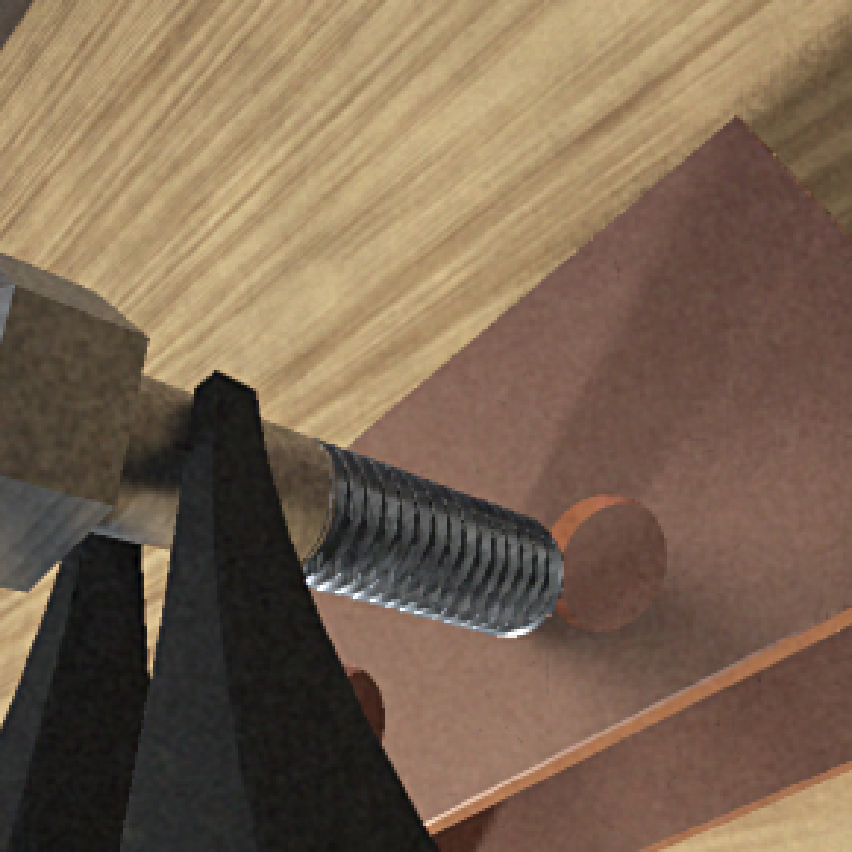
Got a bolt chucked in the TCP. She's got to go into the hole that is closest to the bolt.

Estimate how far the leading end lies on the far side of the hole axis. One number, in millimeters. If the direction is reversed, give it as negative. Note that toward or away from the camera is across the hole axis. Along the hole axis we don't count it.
+9
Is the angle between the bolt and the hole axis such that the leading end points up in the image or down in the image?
Up
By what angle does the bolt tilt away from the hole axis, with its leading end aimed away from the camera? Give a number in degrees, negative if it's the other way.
+1
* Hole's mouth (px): (600, 561)
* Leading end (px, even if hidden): (513, 576)
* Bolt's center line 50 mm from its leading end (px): (276, 502)
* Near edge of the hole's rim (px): (661, 584)
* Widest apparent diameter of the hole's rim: 139 px
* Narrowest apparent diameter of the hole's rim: 123 px
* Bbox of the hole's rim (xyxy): [541, 494, 666, 630]
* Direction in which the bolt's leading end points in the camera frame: [0.79, 0.30, 0.54]
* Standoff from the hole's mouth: 6 mm
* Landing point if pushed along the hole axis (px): (536, 585)
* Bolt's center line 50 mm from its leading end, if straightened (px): (278, 484)
